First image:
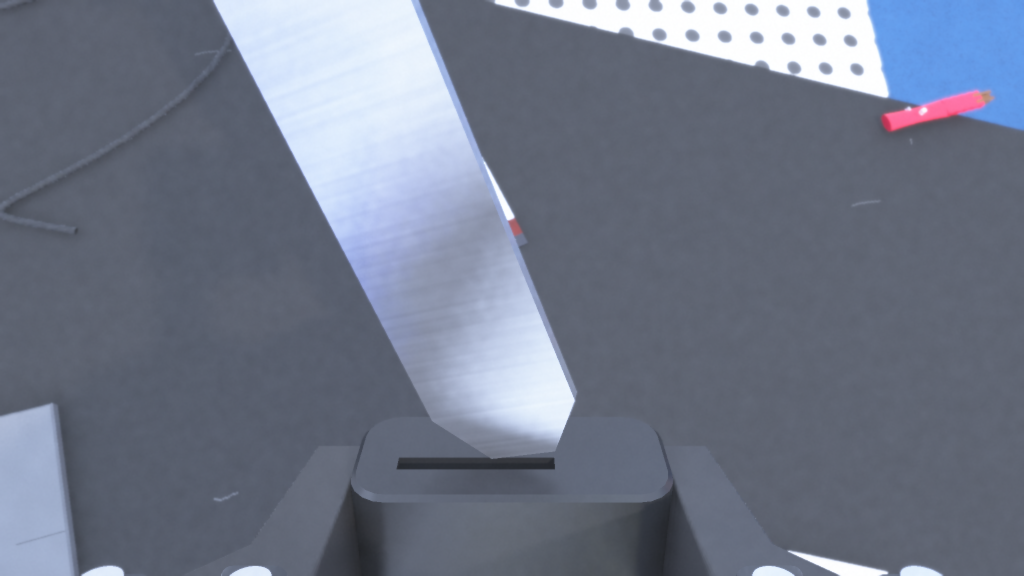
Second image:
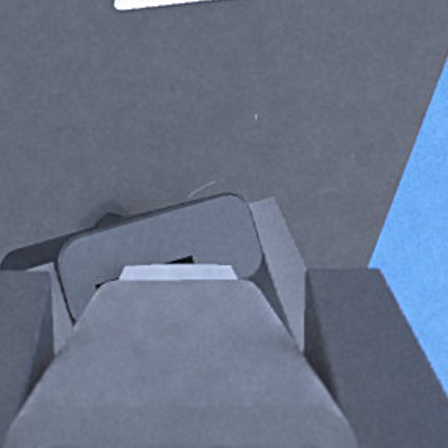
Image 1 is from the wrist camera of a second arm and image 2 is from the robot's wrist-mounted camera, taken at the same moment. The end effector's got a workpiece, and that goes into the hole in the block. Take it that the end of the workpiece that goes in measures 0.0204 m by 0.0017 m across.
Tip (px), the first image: (523, 453)
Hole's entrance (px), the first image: (476, 463)
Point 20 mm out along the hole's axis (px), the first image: (472, 333)
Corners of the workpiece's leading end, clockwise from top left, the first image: (493, 454), (556, 446), (555, 451), (491, 458)
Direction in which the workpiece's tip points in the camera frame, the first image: [0.35, 0.84, 0.41]
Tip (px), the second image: (177, 266)
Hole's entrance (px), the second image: (146, 275)
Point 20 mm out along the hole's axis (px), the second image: (179, 273)
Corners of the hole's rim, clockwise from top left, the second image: (95, 284), (191, 254), (195, 267), (98, 297)
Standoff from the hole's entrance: 1.8 mm
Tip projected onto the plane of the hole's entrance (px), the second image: (174, 267)
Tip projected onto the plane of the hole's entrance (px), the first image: (523, 463)
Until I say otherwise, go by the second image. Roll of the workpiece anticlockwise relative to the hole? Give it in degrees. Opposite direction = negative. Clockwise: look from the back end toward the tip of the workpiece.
-15
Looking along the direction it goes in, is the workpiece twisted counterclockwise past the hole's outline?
No.
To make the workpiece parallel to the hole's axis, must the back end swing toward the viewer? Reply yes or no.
No
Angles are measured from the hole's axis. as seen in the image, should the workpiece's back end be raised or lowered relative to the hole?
it should be raised.
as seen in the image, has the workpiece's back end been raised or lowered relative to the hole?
it's been lowered.
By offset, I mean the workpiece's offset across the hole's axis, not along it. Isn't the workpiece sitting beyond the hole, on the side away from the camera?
Yes
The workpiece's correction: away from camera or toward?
Toward the camera.
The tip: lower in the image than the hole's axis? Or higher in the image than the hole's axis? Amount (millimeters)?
1.2 mm higher
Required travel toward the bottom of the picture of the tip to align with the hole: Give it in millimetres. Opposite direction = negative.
1.2
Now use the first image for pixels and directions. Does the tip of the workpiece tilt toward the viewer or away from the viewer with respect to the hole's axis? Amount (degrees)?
1° away
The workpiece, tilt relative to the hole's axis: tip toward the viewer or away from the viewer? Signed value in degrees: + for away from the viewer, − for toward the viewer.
1
